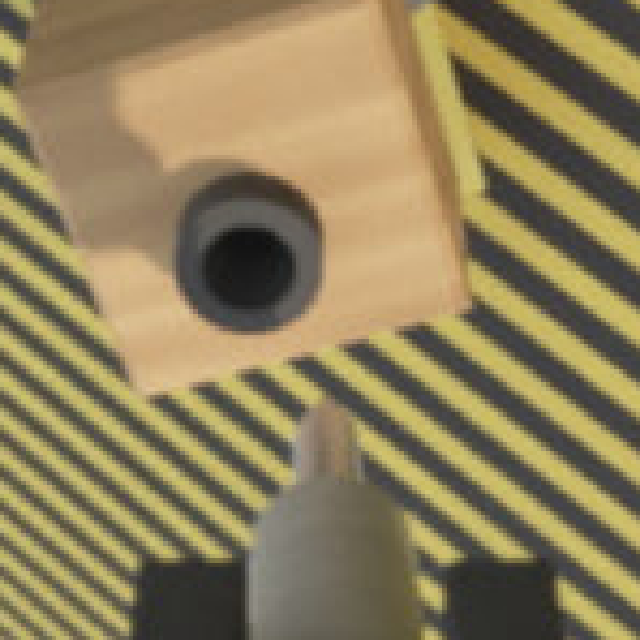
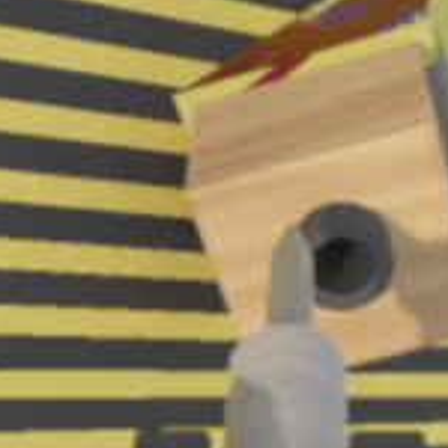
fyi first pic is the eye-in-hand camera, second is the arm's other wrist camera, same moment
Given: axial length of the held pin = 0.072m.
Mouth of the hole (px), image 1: [248, 268]
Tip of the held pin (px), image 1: [324, 398]
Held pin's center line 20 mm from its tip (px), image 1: [330, 512]
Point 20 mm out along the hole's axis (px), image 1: [240, 398]
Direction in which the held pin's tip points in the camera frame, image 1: [-0.03, -0.51, 0.86]
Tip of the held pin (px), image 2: [291, 224]
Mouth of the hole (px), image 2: [342, 267]
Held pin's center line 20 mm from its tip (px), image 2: [288, 336]
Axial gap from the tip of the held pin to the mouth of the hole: 5.8 mm
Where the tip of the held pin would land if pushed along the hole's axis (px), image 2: [291, 200]
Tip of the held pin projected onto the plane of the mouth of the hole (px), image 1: [324, 362]
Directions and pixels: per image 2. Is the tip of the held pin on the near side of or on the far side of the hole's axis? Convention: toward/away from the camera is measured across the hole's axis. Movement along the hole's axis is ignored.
Near side
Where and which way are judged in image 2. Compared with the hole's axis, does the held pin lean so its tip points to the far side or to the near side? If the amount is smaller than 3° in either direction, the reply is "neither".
Near side
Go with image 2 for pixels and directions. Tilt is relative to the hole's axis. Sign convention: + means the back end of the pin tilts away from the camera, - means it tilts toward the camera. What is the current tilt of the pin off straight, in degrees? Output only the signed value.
+6
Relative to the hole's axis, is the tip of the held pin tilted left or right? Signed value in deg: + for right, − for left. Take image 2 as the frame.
+2
